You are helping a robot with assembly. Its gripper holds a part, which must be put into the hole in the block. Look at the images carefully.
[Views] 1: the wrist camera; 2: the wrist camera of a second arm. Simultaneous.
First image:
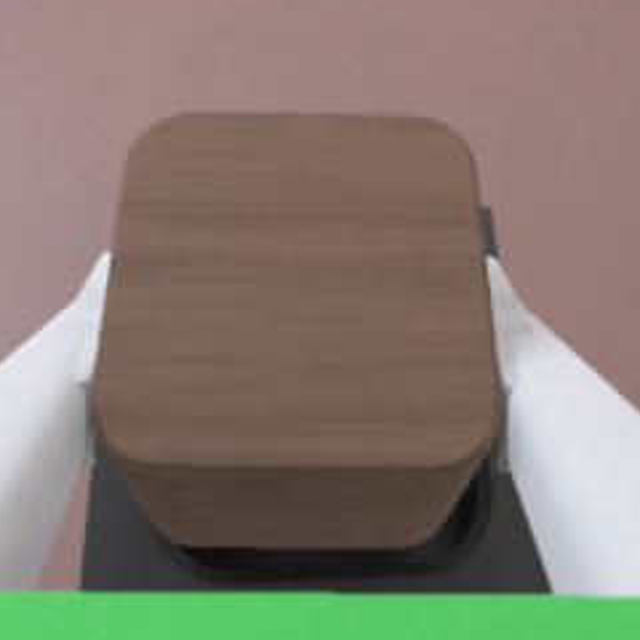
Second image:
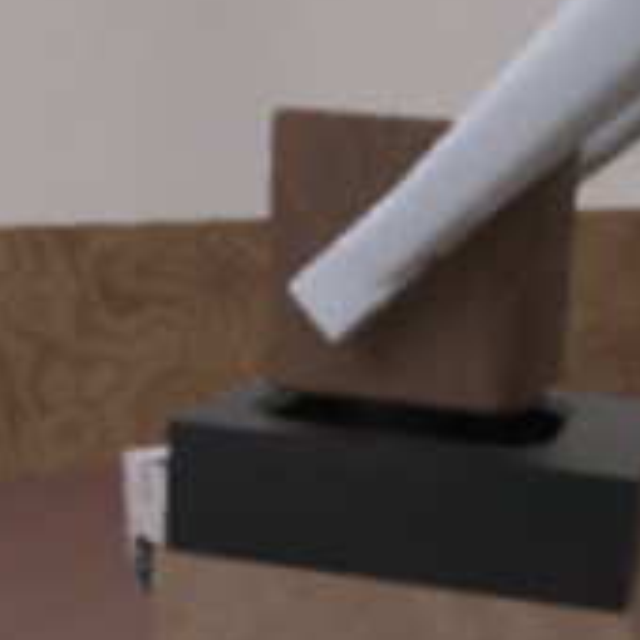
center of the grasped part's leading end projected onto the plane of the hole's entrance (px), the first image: (299, 395)
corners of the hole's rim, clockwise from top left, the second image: (244, 412), (328, 370), (572, 400), (536, 449)
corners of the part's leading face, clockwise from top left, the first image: (173, 256), (428, 258), (449, 542), (144, 540)
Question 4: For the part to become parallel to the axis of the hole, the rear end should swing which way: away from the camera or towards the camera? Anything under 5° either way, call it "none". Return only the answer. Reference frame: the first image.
none
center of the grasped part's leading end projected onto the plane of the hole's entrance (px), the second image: (417, 408)
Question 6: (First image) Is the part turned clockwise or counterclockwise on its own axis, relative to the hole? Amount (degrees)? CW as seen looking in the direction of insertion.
clockwise, 2°
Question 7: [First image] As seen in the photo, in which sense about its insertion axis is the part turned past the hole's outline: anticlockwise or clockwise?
clockwise
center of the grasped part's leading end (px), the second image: (419, 381)
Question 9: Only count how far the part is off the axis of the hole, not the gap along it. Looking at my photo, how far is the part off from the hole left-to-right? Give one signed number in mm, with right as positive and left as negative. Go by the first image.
-3 mm
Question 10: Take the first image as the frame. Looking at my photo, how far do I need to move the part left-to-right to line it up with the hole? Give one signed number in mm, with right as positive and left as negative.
+3 mm
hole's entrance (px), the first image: (318, 395)
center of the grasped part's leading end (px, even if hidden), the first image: (299, 386)
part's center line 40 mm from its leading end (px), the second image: (435, 120)
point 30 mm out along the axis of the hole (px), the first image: (324, 324)
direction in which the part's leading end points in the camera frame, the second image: [-0.08, 0.97, 0.22]
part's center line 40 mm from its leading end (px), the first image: (298, 270)
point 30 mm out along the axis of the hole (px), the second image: (437, 216)
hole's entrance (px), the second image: (421, 405)
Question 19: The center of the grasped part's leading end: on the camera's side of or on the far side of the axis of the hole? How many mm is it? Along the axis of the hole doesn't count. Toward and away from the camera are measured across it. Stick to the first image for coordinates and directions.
0 mm
